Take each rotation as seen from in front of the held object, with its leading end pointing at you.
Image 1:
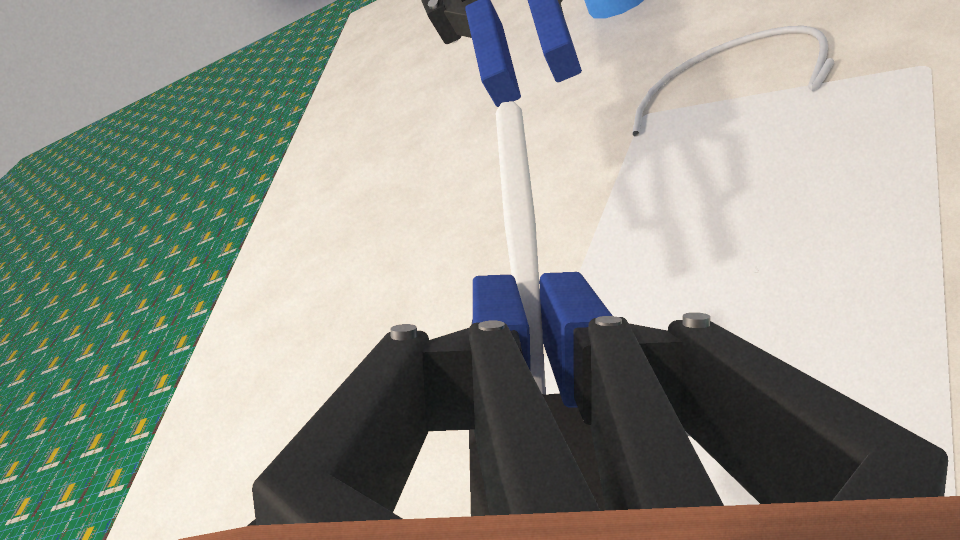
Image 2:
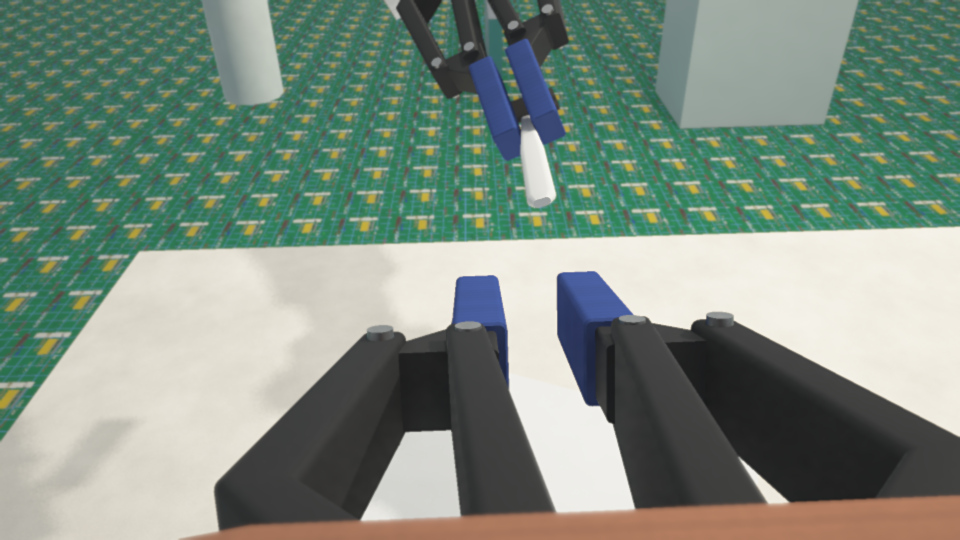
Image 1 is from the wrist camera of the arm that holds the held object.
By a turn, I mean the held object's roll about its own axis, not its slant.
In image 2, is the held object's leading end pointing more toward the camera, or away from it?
Toward

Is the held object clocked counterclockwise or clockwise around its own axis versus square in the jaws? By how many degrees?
Clockwise, 6 deg
